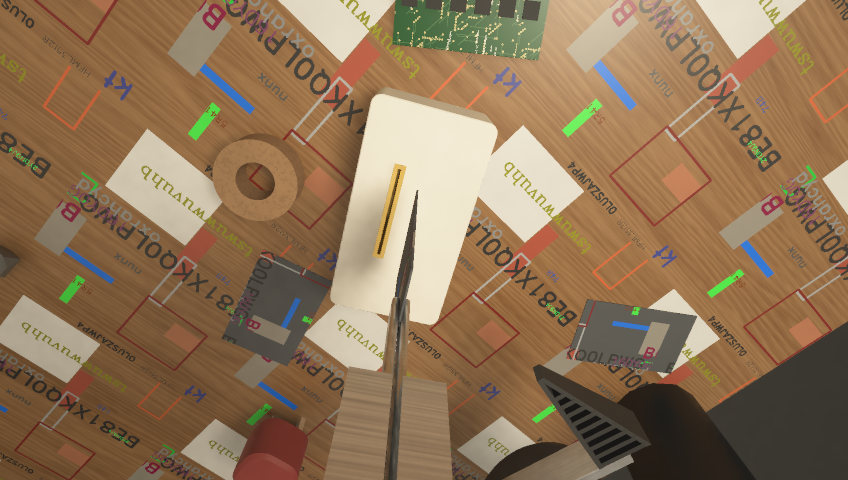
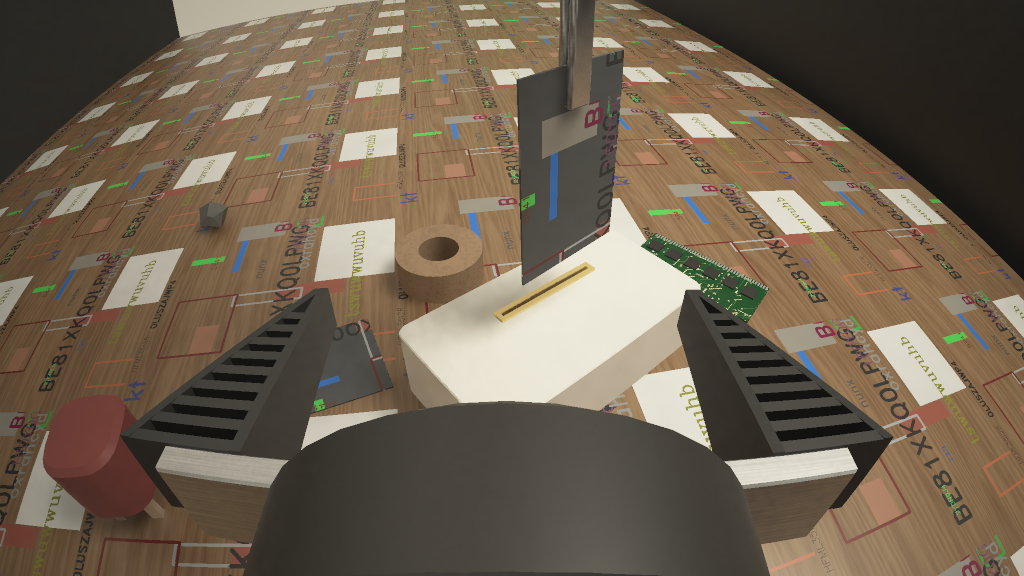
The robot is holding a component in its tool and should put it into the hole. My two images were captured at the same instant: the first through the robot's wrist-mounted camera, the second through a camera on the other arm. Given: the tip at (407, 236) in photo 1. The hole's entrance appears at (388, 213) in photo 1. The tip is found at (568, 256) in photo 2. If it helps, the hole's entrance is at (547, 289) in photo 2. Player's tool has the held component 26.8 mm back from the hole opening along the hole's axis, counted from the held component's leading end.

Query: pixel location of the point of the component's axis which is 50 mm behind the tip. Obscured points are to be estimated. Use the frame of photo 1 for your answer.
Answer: (402, 282)
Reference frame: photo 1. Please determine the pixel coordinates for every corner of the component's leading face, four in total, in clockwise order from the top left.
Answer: (416, 192), (417, 192), (399, 276), (397, 275)
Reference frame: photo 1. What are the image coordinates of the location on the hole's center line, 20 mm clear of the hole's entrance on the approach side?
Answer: (386, 225)
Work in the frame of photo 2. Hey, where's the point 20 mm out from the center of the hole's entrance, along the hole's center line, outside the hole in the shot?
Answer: (549, 255)
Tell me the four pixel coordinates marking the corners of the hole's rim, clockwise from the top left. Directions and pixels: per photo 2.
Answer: (502, 312), (584, 266), (587, 268), (504, 314)
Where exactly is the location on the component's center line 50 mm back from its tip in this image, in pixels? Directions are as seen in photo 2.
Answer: (572, 152)
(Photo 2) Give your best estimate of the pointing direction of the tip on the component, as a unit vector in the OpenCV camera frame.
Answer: [0.03, 0.73, 0.68]
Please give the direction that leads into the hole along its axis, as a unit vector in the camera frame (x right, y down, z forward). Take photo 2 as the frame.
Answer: [0.00, 0.75, 0.67]
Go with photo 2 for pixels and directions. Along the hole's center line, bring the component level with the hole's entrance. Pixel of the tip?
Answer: (564, 302)
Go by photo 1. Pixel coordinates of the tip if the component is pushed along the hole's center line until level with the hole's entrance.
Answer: (408, 218)
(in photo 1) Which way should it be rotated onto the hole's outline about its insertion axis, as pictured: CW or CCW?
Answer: CW
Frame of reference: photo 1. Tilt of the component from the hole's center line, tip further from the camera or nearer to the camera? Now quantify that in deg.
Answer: Nearer, 2°
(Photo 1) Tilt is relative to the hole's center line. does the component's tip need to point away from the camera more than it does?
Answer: yes
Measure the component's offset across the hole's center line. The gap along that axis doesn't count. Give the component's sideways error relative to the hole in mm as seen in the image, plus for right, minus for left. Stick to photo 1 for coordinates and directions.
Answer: +12.0 mm
